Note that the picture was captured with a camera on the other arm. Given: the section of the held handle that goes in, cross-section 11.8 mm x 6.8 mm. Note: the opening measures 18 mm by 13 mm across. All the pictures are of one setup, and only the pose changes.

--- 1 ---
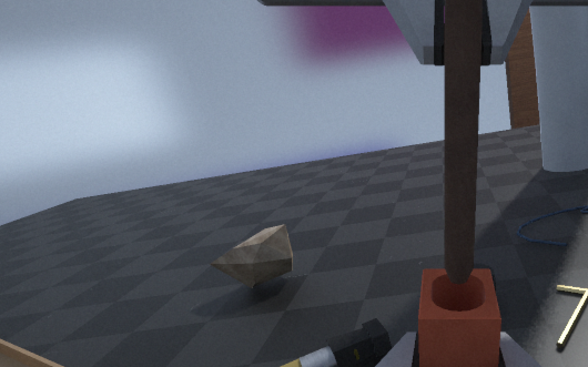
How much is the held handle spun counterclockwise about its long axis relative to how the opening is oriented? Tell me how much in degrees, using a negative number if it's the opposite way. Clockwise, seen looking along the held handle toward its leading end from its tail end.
0
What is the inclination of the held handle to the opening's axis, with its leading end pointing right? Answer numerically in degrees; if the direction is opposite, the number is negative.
0
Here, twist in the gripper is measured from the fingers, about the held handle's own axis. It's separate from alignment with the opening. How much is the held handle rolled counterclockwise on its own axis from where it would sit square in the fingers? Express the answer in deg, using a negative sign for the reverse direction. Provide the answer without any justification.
0
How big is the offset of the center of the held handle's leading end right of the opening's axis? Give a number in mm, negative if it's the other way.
0.0
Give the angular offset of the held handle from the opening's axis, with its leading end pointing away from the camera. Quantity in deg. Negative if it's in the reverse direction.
0

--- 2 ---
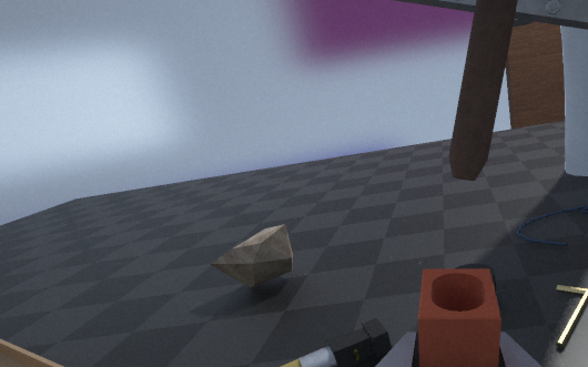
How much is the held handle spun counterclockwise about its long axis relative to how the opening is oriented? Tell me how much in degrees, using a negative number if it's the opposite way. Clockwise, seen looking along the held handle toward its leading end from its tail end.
+7
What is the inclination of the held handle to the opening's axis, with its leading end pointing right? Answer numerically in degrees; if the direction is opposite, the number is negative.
-9
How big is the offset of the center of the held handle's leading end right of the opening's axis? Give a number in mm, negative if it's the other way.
+0.8
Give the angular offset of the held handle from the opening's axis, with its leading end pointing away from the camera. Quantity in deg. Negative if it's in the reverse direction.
-18

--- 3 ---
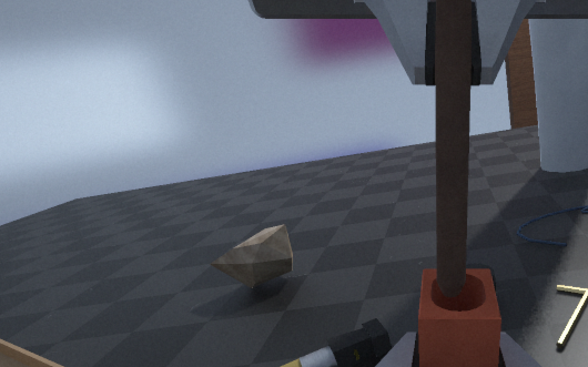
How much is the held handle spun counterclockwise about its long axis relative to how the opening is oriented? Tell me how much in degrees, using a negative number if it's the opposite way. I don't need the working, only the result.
0
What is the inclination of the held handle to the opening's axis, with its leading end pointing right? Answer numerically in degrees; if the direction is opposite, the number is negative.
0
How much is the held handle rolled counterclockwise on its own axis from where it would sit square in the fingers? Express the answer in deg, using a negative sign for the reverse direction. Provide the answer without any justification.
0
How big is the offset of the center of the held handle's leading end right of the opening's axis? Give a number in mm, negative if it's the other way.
-1.7
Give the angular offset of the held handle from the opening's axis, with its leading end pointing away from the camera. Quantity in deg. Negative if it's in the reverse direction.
0

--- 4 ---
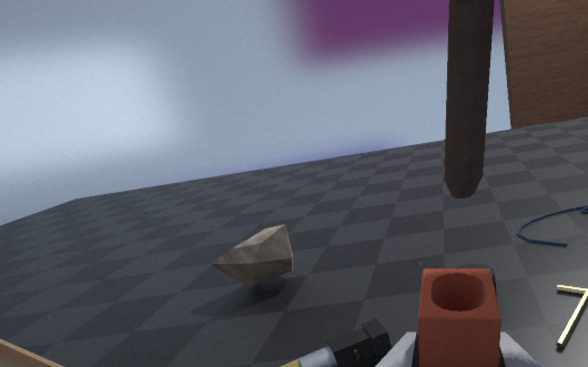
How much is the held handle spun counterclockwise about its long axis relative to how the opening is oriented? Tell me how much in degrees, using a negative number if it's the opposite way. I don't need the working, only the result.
-25
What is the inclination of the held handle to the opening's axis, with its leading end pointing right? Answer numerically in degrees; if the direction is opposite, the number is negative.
-2
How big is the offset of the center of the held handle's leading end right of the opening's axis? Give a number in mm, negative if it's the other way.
+0.7
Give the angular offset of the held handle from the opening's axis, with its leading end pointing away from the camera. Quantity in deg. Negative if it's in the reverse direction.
-1

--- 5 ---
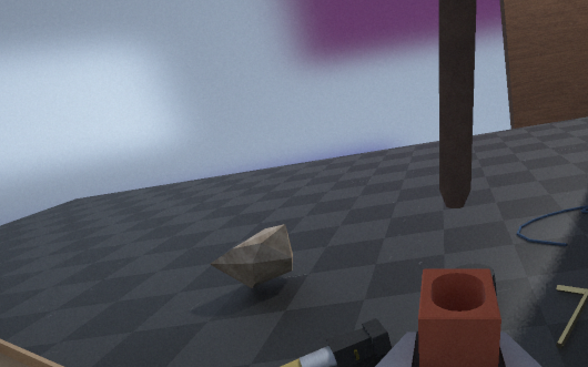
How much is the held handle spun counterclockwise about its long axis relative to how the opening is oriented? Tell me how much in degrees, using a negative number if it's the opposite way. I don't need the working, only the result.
0
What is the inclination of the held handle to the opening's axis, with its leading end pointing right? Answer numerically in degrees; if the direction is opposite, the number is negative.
0
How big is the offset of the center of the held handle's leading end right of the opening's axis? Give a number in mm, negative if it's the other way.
-1.1
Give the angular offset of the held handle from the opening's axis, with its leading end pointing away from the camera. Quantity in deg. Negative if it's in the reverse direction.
0
